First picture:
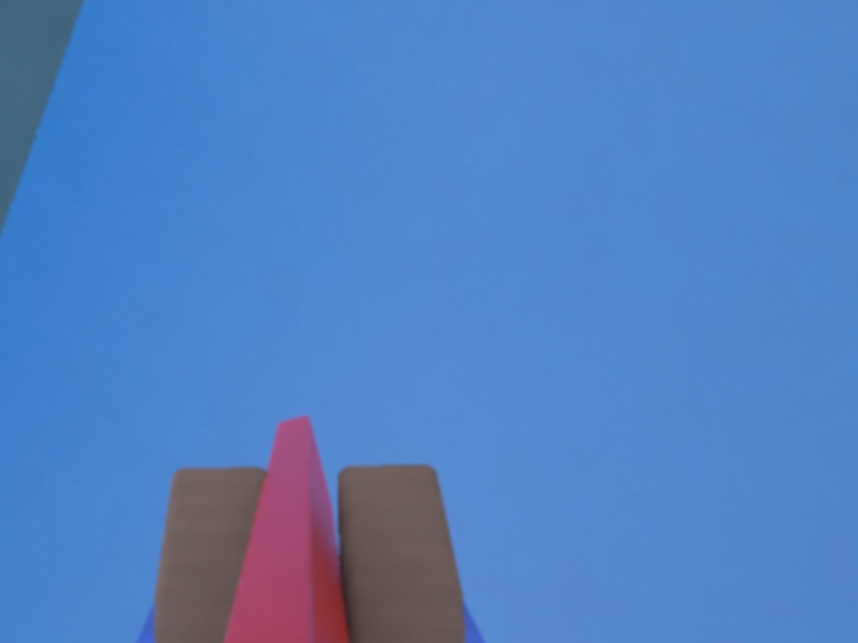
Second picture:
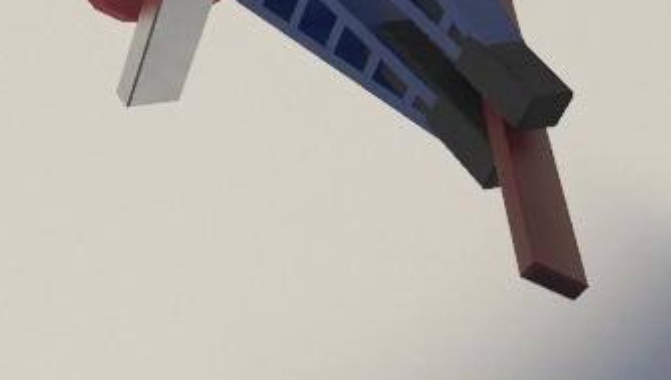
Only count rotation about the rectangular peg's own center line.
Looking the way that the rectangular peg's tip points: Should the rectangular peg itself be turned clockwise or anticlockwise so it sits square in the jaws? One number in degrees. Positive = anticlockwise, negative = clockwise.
-13
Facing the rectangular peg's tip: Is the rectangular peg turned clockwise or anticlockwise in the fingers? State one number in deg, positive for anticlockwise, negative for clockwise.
-13
